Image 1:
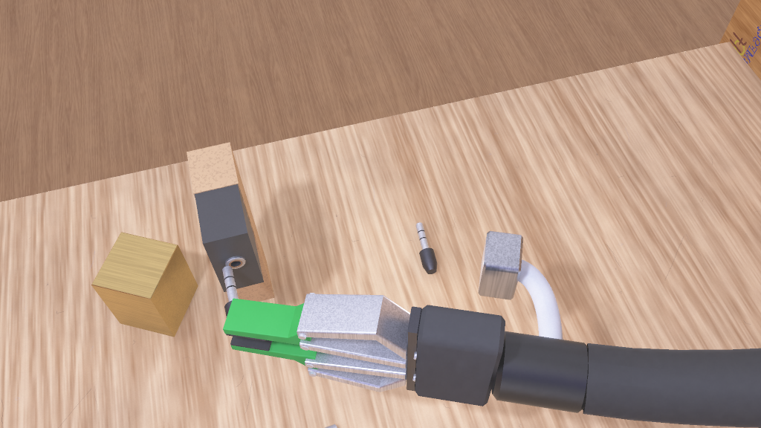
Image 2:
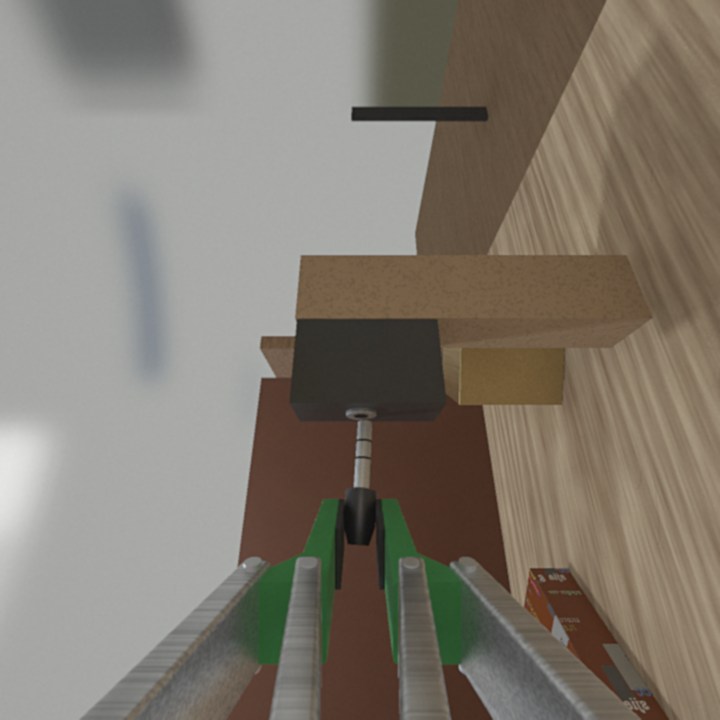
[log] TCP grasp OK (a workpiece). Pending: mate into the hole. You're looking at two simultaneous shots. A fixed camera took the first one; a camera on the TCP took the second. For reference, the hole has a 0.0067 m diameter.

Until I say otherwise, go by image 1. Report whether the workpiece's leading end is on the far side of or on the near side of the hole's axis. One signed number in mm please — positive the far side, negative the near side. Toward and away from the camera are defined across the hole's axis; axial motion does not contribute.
2.5
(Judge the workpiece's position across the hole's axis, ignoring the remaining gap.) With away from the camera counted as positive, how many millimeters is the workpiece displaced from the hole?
2.5 mm
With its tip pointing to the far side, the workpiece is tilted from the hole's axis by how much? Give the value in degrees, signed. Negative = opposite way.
4
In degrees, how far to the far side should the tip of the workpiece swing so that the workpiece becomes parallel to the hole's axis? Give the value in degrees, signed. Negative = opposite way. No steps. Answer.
-4
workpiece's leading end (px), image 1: [226, 267]
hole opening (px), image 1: [235, 263]
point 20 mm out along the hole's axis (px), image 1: [240, 289]
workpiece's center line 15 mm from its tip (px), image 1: [230, 286]
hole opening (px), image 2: [361, 416]
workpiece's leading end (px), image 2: [365, 420]
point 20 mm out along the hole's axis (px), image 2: [361, 463]
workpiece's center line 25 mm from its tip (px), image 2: [362, 478]
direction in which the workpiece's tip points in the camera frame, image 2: [0.06, -0.89, 0.45]
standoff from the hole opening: 0.3 mm
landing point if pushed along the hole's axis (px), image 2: [365, 420]
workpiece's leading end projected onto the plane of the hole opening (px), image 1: [226, 267]
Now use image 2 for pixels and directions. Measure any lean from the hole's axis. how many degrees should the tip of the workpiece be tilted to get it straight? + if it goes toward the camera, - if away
+2°
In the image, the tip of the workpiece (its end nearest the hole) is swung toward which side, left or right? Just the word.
right
